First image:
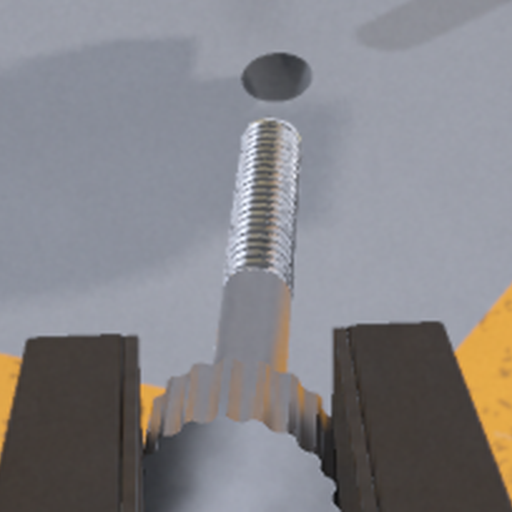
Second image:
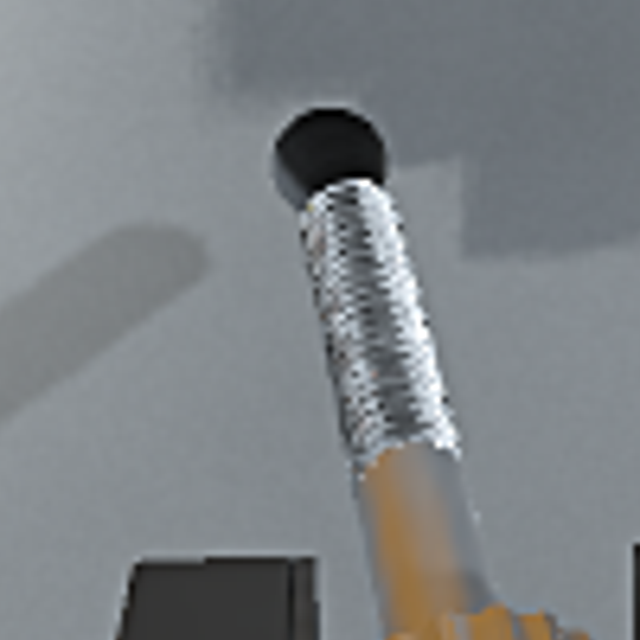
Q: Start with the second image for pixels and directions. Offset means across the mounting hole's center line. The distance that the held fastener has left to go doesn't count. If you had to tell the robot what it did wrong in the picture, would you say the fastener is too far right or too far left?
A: I'd say it's too far right.
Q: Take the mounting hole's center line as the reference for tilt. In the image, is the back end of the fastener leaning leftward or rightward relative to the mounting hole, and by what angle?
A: Rightward, 9.3°
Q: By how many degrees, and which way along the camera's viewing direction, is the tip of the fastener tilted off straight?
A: 14.7° toward the camera
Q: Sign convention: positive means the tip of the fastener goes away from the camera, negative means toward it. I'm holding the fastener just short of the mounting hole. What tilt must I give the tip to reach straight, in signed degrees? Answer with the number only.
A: 14.7
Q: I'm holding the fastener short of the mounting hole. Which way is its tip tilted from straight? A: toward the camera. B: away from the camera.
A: A
